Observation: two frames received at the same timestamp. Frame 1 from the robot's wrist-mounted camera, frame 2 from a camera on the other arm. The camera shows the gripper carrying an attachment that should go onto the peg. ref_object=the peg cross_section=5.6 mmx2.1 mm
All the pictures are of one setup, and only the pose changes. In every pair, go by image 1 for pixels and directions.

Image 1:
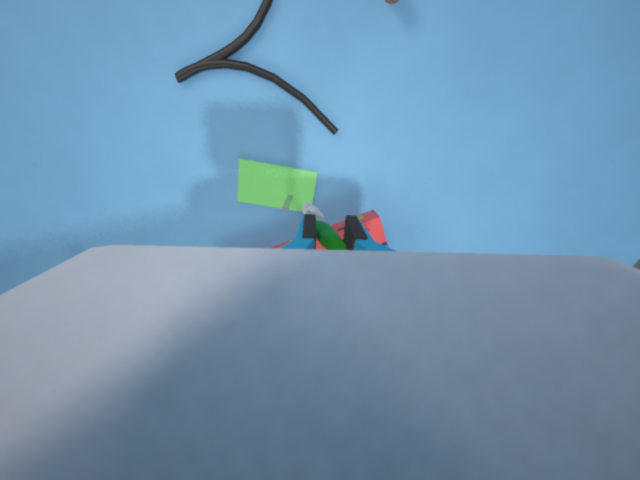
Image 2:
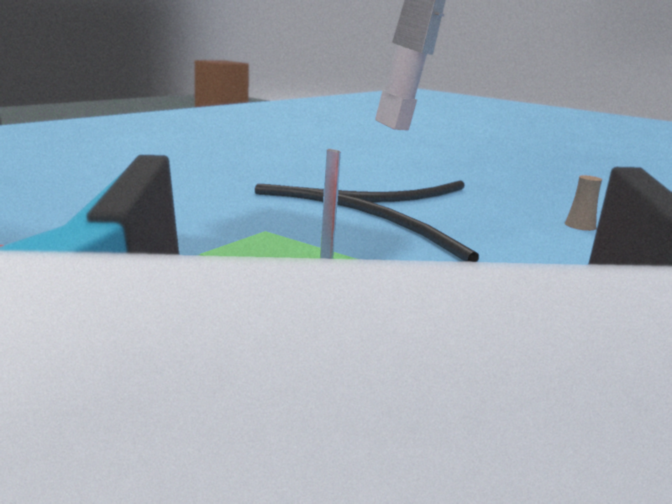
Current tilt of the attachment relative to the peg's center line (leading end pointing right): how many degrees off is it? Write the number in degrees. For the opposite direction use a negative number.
-10
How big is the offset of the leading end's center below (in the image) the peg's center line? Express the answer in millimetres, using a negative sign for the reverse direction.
-2.6
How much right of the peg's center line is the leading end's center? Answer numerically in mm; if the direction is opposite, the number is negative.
19.2
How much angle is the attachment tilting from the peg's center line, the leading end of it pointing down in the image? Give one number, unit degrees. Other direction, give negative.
0
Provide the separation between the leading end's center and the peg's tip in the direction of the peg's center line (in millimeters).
10.4 mm

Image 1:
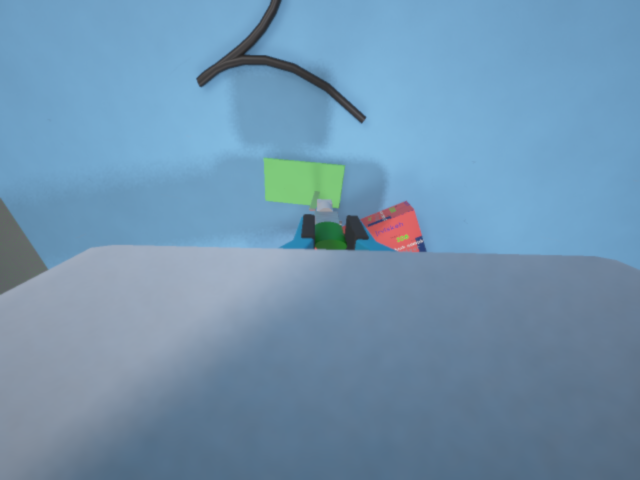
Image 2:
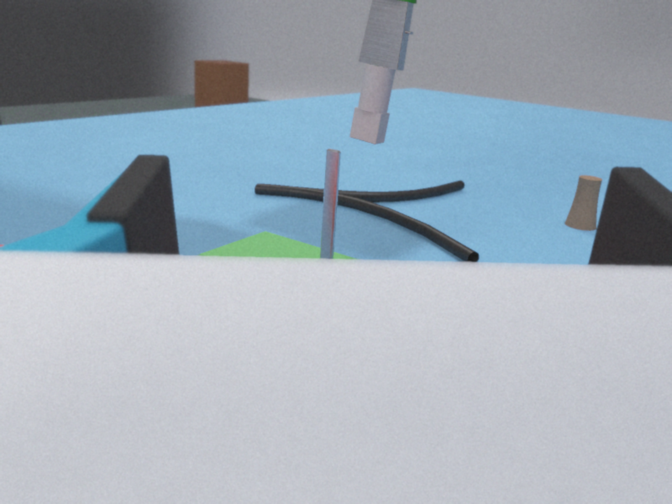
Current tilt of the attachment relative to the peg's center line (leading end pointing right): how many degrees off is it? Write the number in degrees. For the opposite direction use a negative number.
-5
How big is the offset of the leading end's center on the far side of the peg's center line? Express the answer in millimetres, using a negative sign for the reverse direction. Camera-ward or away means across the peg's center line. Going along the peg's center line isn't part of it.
-8.1
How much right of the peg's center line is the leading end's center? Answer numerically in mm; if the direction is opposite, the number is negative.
7.7
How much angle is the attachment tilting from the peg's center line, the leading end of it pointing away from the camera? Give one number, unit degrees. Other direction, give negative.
3
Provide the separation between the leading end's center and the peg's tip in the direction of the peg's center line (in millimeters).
3.9 mm

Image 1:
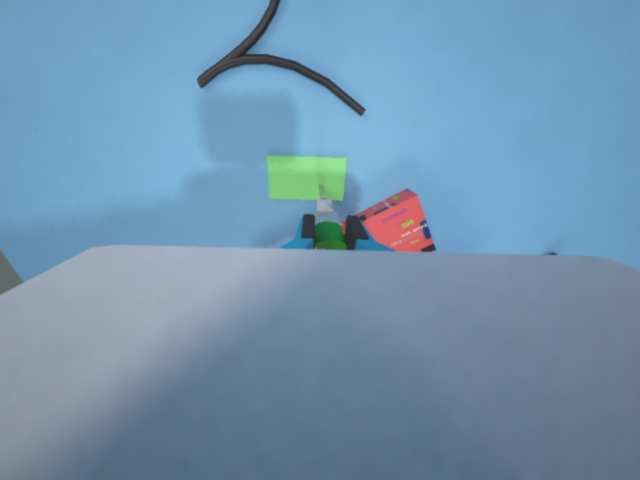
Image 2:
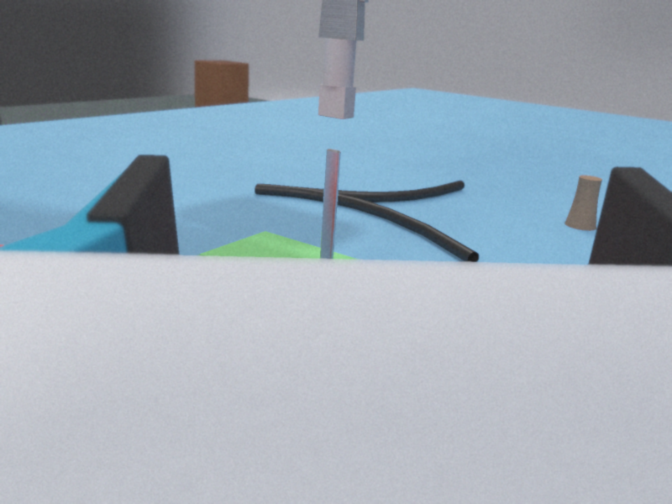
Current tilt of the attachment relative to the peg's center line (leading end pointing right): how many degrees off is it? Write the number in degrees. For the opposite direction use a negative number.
0
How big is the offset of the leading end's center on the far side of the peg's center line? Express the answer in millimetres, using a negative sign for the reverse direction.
0.0
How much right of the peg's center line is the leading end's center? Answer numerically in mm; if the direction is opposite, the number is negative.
0.0
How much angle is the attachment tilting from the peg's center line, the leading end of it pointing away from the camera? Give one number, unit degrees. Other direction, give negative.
0
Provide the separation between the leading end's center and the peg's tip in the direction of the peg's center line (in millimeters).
11.2 mm
